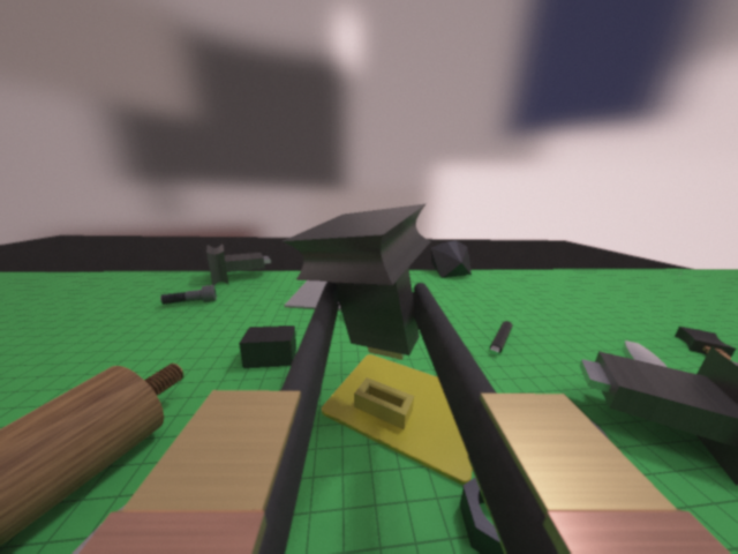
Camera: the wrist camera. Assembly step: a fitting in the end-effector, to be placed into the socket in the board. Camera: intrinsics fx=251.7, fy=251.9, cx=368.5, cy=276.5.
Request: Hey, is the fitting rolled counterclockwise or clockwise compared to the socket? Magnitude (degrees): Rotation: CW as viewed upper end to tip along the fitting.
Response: Clockwise, 2 deg

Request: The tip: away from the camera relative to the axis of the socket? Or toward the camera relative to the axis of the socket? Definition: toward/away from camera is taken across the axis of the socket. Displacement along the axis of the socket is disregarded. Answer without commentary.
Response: Away

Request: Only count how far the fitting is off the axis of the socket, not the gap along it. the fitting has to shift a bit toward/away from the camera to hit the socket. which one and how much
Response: toward, 3.8 mm

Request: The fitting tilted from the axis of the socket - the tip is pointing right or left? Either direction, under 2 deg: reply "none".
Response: Right

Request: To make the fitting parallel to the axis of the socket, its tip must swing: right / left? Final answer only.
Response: Left

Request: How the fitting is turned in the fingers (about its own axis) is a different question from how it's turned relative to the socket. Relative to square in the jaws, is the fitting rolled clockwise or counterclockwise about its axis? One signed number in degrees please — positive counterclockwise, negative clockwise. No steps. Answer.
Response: -30

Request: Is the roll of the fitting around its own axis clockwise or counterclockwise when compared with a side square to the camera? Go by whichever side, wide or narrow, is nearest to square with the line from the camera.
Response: Clockwise

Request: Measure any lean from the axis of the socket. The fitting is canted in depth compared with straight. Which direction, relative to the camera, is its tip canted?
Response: Away from the camera

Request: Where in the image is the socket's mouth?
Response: (384, 394)

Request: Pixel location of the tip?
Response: (387, 353)

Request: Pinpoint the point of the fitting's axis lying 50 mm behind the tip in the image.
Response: (364, 253)

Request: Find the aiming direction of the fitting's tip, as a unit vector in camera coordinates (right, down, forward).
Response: [0.20, 0.90, 0.39]

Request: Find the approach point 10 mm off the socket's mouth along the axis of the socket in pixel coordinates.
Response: (385, 377)

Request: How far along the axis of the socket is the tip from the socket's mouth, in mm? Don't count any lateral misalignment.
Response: 20.6 mm

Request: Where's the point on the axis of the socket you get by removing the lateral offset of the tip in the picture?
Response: (386, 358)

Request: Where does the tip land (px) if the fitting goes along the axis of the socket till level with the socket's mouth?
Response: (384, 388)
